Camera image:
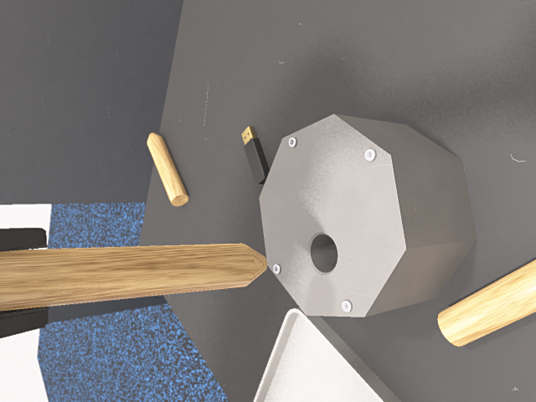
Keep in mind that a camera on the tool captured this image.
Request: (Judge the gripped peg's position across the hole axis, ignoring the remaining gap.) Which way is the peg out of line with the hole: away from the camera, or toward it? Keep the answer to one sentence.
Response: It is out of line toward the camera.
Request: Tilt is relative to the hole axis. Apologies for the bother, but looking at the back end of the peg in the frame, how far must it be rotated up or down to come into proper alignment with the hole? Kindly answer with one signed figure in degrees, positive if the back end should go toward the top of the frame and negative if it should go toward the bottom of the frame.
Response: -2.8°
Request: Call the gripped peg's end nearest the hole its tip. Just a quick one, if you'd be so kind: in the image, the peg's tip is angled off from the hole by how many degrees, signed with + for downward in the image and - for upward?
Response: +2.8°
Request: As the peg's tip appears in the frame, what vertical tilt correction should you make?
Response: Tip tilted up
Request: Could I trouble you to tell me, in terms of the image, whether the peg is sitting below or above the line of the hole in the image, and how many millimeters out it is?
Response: Below, 1 mm
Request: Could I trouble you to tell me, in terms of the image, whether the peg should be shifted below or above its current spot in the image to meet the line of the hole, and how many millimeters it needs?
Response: Above, 1 mm
